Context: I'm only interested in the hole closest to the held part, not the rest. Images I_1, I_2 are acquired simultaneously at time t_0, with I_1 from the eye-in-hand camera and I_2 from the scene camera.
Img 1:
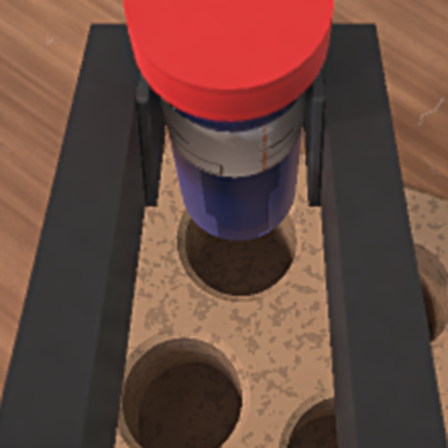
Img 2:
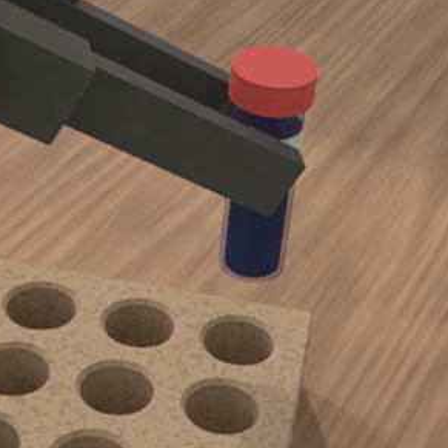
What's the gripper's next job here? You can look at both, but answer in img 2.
It's lined up and straight, so push it straight in.
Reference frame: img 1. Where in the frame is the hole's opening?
(240, 238)
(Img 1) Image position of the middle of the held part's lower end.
(238, 186)
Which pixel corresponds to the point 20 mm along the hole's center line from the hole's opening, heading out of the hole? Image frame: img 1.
(239, 211)
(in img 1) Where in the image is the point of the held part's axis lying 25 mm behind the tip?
(236, 141)
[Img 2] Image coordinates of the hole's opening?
(239, 339)
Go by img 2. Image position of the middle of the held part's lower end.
(251, 265)
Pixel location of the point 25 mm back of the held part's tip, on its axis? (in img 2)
(258, 206)
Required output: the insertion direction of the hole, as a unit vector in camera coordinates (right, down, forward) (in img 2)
[-0.09, 0.78, 0.62]
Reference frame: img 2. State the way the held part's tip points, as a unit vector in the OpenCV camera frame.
[-0.08, 0.78, 0.62]
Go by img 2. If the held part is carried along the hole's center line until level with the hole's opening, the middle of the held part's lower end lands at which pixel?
(241, 339)
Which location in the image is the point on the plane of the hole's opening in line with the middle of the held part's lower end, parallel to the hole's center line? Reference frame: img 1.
(241, 234)
